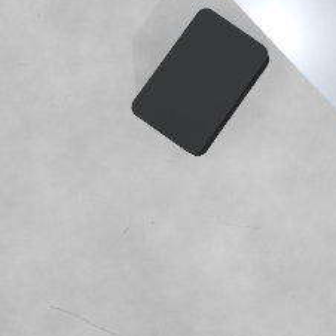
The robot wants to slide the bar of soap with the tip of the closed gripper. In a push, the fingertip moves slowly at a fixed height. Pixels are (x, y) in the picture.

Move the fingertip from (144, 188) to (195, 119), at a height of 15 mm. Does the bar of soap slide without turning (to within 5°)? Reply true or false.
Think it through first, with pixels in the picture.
In the picture, it goes mostly up.
The center of mass is at (202, 82).
The push's line passes right of the center of mass.
Pushing up, right of the center of mass, turns it counterclockwise.
Answer: false
